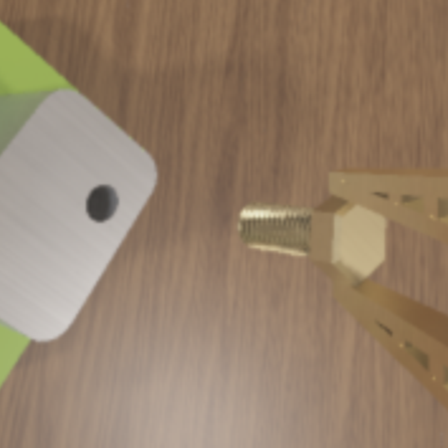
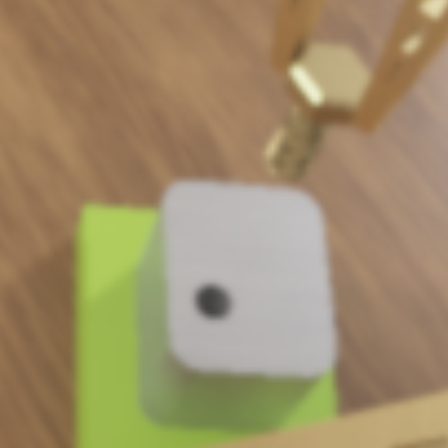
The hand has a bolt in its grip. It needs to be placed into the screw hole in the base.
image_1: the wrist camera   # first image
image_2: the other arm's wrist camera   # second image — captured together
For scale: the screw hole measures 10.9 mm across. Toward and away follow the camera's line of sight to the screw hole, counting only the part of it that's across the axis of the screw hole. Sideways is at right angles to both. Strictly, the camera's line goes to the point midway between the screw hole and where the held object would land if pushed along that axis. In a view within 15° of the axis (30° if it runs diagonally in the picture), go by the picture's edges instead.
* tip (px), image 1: (252, 223)
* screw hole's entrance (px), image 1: (102, 203)
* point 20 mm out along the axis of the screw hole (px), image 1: (139, 208)
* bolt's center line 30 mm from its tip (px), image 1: (349, 236)
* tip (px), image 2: (287, 163)
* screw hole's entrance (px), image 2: (213, 302)
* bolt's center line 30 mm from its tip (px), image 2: (329, 83)
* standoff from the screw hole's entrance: 67.8 mm
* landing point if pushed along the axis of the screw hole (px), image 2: (213, 301)
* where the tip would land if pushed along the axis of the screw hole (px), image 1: (102, 203)
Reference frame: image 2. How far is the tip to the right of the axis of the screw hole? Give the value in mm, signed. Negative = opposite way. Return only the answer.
-0.1
